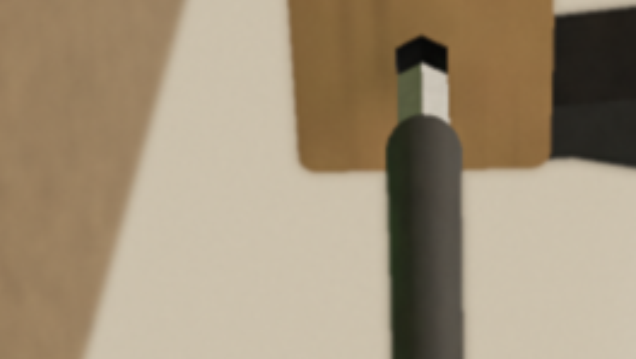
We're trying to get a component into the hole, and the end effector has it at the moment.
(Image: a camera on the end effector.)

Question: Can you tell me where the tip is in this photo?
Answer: [422, 86]
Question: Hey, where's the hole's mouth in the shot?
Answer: [421, 60]
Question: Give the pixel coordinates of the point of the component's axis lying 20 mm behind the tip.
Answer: [426, 288]
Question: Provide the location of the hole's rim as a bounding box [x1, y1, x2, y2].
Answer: [395, 35, 448, 85]
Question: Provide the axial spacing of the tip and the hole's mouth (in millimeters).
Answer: 3.0 mm
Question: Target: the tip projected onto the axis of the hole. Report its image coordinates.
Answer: [422, 86]
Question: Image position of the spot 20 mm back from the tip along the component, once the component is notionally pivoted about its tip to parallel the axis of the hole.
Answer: [426, 288]
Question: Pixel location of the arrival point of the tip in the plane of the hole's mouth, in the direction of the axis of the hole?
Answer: [421, 60]
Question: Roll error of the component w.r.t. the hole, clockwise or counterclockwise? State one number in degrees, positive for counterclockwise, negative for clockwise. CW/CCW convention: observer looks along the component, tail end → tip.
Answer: 0
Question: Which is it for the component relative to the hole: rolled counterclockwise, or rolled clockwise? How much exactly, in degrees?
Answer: 0°
